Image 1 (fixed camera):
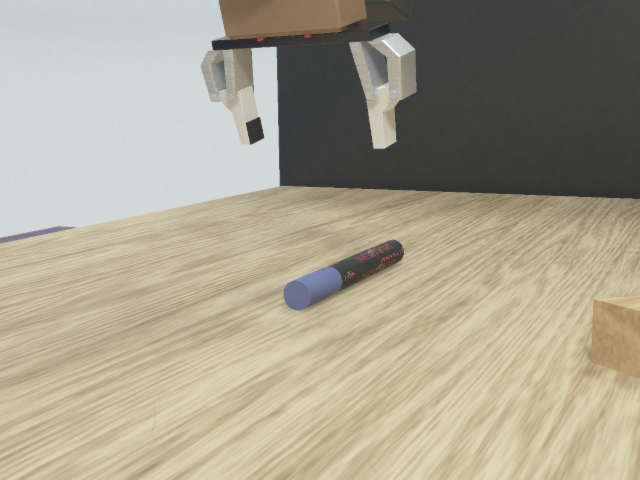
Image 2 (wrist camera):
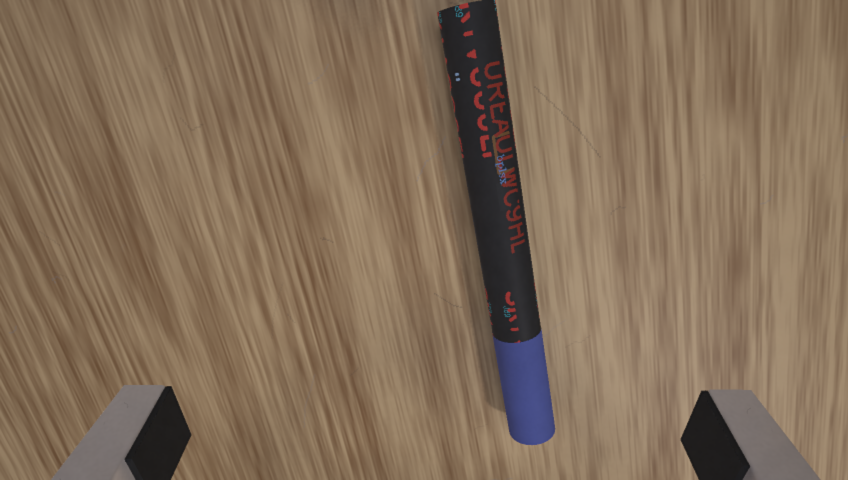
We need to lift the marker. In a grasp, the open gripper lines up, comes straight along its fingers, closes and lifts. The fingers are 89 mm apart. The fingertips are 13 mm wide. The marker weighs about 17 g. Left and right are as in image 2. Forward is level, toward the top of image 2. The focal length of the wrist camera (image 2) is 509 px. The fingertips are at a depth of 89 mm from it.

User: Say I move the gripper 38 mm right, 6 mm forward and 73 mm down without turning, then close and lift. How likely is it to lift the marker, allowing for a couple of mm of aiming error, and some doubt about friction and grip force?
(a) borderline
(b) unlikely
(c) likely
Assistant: a

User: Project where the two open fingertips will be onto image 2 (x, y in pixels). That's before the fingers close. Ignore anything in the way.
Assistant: (413, 246) and (706, 247)

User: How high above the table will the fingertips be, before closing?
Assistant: 11 mm

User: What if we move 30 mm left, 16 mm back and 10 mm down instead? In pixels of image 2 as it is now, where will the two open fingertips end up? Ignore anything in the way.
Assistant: (73, 444) and (503, 448)

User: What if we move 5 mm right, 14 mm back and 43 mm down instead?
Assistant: (284, 354) and (621, 356)

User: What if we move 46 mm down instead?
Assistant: (266, 300) and (606, 302)
